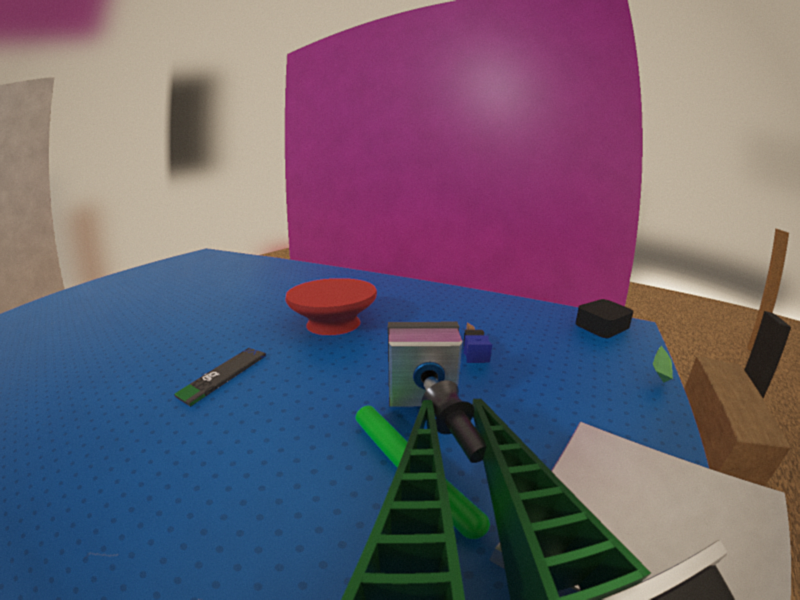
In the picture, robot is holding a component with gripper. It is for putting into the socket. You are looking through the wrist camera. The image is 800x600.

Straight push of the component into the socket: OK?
Not yet. Tilt the component's back end 18° left and 7° to the near side, pivoting on its tip. Then guide it straight in.

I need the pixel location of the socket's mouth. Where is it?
(429, 377)

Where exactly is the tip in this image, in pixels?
(430, 382)

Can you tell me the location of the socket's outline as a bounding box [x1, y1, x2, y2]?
[421, 370, 437, 383]

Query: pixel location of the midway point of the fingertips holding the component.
(452, 405)

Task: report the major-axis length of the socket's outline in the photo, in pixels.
16

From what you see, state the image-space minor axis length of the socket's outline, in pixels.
13

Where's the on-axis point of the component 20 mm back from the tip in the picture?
(449, 410)

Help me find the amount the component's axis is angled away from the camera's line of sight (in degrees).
44

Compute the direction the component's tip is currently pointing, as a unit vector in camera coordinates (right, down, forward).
[-0.32, -0.38, 0.87]

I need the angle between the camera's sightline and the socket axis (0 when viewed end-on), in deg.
34

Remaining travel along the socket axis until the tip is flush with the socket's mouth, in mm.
4.1 mm

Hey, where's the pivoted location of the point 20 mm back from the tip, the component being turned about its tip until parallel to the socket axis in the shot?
(434, 410)

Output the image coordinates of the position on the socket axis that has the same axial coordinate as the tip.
(430, 382)

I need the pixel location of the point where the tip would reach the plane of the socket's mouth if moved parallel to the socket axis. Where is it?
(429, 377)
